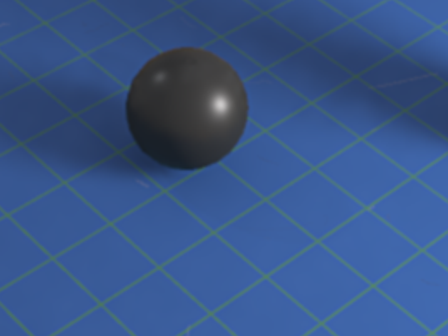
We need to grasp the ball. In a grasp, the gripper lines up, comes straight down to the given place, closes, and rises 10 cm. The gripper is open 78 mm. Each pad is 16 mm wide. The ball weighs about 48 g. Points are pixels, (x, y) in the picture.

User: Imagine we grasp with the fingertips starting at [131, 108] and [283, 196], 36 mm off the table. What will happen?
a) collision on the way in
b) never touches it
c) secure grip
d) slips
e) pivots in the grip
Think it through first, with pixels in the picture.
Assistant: Way in: a finger hits the ball at [142, 87].
Answer: a
